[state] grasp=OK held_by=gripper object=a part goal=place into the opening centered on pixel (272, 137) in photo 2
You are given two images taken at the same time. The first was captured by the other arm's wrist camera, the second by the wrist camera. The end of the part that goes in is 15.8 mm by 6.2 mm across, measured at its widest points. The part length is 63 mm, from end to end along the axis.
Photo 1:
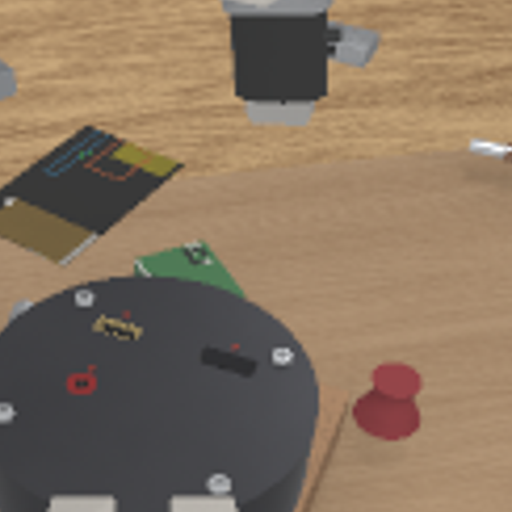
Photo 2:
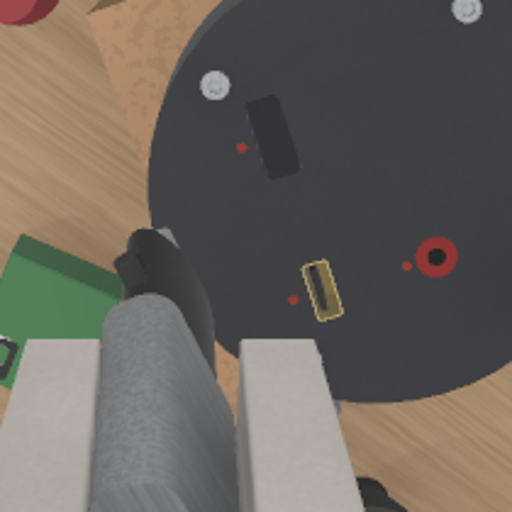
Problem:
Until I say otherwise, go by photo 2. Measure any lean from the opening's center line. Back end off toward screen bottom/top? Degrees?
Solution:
Toward screen bottom, 8°

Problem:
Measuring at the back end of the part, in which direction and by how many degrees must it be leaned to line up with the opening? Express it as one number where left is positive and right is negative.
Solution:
+4°

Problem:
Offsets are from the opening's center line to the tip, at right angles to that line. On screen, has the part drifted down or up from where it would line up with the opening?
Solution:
Down

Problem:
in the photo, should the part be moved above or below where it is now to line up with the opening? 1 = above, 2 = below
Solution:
1

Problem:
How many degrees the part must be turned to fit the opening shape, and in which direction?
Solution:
5° clockwise

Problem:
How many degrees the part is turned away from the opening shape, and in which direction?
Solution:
5° counterclockwise

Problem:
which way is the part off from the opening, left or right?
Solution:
left

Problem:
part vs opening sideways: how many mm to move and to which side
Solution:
16.2 mm, right

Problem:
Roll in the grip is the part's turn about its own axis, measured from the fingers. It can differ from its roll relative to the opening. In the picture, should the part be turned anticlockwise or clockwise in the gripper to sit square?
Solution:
clockwise
